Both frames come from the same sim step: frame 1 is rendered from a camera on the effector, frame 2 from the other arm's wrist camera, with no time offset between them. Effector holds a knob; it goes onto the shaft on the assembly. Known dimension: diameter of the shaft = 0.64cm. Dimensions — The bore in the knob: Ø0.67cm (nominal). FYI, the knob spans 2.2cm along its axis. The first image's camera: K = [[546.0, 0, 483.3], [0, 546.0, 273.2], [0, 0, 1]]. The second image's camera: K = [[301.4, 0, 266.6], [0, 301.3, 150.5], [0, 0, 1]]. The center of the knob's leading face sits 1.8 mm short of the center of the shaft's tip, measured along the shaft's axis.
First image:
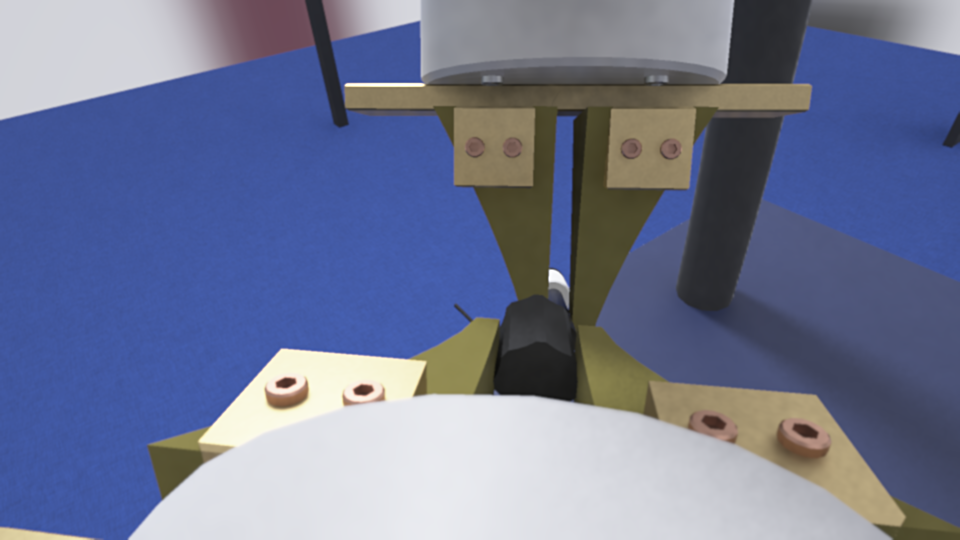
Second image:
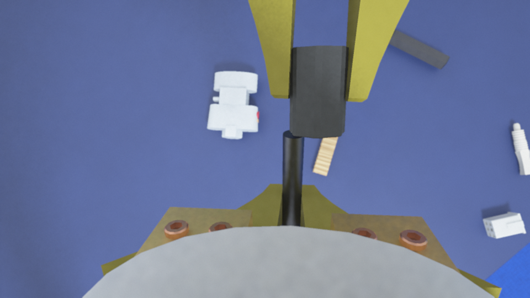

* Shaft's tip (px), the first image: [563, 340]
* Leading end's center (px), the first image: [534, 327]
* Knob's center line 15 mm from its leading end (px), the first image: [536, 360]
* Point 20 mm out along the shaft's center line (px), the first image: [570, 364]
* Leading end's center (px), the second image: [316, 133]
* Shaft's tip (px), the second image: [293, 134]
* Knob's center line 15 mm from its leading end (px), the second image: [318, 77]
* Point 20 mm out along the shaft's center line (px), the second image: [295, 64]
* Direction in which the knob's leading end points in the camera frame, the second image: [0.01, 0.97, 0.25]
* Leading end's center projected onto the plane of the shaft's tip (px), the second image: [316, 138]
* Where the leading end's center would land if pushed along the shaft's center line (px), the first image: [534, 325]
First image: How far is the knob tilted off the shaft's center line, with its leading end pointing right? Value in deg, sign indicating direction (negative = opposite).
-0.9
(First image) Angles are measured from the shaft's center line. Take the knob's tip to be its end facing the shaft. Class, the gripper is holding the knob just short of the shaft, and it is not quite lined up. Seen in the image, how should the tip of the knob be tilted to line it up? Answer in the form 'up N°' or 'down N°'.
down 13.3°
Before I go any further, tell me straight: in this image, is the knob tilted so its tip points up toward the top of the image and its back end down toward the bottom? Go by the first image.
Yes
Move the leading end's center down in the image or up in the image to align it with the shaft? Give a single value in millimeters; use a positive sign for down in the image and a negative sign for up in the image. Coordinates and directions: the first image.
3.1
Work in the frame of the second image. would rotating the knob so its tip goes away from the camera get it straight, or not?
yes
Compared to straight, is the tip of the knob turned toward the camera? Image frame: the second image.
Yes
